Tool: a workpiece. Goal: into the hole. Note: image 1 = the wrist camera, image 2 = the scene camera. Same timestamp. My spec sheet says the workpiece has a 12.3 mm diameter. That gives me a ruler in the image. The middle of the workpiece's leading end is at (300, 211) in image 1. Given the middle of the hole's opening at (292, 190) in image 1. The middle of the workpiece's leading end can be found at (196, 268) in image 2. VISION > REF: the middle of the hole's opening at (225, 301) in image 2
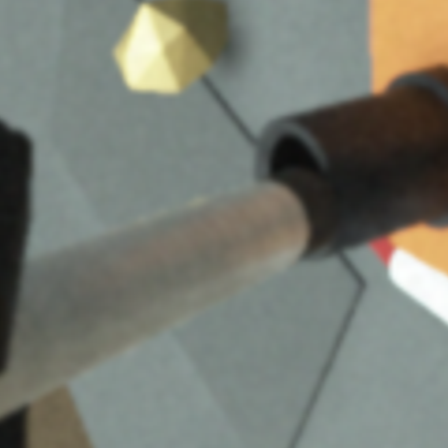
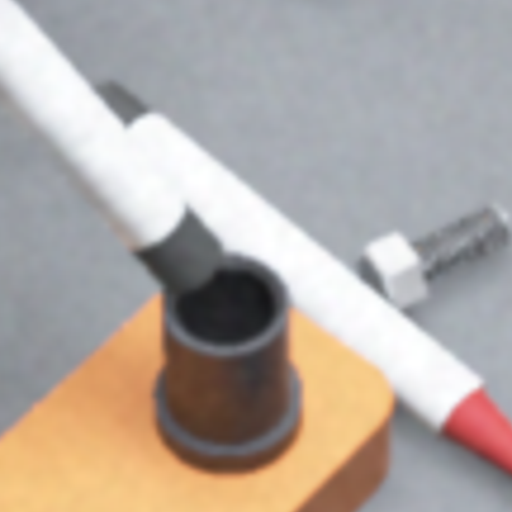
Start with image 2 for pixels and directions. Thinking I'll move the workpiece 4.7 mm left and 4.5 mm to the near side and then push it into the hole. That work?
No. That move goes the wrong way. Swing the workpiece's rear end 32.7 degrees right and 12.6 degrees to the near side, pivoting on its leading end. Move the workpiece 4.7 mm right and 4.5 mm to the near side. Then guide it straight in.
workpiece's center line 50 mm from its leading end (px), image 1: (116, 289)
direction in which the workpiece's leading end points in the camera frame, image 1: [0.52, -0.20, 0.83]
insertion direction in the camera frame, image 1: [0.89, -0.27, 0.37]
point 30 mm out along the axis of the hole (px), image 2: (222, 184)
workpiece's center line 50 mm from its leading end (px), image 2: (17, 67)
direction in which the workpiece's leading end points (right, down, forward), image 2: [0.56, 0.67, 0.48]
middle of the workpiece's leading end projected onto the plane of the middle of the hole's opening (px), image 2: (196, 280)
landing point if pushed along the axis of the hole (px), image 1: (318, 205)
